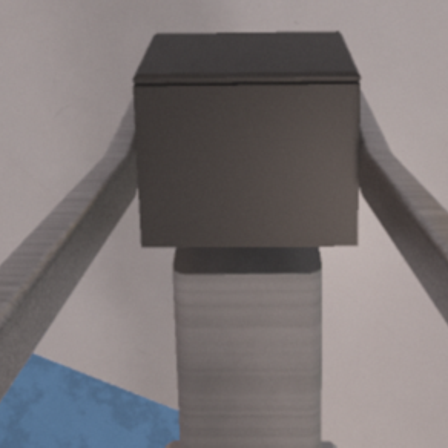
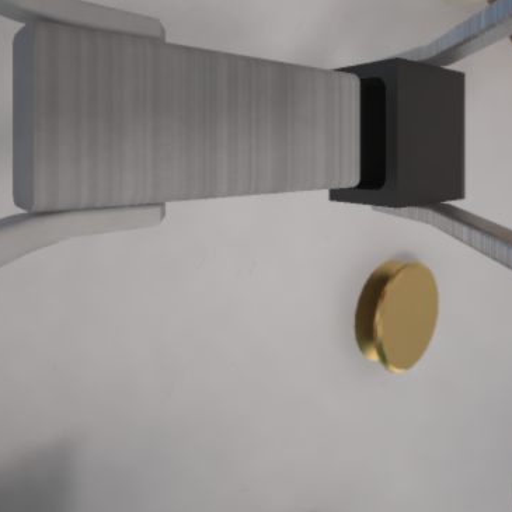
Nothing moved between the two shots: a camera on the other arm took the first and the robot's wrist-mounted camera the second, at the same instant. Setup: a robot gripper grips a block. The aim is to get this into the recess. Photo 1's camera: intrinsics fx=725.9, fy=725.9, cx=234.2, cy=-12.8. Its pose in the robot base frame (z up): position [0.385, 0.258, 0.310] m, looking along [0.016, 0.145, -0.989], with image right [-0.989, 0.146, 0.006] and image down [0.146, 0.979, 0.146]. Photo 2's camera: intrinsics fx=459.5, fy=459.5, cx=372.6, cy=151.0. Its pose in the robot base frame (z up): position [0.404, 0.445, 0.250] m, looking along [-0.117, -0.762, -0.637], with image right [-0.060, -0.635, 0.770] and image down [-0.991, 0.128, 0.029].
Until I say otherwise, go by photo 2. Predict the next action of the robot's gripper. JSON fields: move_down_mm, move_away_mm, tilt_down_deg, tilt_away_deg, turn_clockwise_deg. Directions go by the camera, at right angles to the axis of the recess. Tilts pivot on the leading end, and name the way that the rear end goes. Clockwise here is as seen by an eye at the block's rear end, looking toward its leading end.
{"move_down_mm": 0.6, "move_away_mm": 0.0, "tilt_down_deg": 0, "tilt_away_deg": 0, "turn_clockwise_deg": 0}

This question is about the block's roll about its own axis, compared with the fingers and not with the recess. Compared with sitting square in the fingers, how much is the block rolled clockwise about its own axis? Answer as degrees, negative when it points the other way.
0
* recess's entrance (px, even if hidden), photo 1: (249, 209)
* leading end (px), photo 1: (247, 248)
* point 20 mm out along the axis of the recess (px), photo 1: (250, 286)
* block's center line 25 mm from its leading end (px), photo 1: (249, 342)
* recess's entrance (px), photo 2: (360, 134)
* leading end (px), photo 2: (337, 131)
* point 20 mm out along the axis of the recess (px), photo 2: (312, 132)
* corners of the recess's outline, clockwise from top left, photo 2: (338, 82), (385, 75), (385, 191), (338, 187)
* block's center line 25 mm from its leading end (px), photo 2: (268, 128)
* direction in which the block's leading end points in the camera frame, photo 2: [0.69, 0.00, 0.73]
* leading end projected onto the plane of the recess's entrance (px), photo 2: (360, 132)
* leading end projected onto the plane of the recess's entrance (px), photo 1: (246, 209)
